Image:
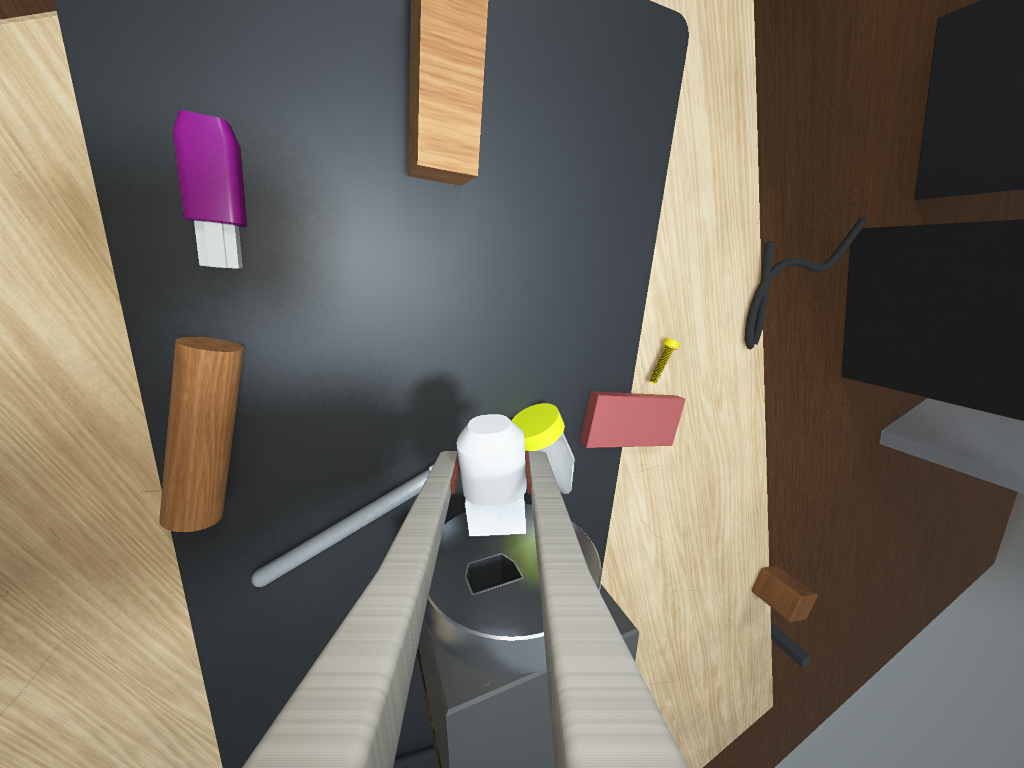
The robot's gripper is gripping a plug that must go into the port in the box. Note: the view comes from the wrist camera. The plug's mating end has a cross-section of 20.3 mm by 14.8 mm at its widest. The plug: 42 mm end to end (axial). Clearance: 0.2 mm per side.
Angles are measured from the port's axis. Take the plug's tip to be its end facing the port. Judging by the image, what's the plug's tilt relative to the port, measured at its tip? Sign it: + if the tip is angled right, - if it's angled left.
4°
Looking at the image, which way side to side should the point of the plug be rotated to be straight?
Left
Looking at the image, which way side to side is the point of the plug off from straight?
Right
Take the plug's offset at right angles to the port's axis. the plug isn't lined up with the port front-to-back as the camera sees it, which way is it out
forward, toward the camera
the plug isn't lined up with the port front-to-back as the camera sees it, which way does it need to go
back, away from the camera
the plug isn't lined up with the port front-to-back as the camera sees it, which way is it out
forward, toward the camera
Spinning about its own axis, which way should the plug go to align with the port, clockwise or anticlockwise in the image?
It should go anticlockwise.
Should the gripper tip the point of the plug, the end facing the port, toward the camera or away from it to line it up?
Toward the camera
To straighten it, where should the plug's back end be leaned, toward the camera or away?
It should be leaned away from the camera.
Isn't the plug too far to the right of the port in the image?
Yes
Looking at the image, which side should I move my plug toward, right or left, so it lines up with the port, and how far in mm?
Left, 3 mm
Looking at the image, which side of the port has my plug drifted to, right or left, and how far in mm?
Right, 3 mm
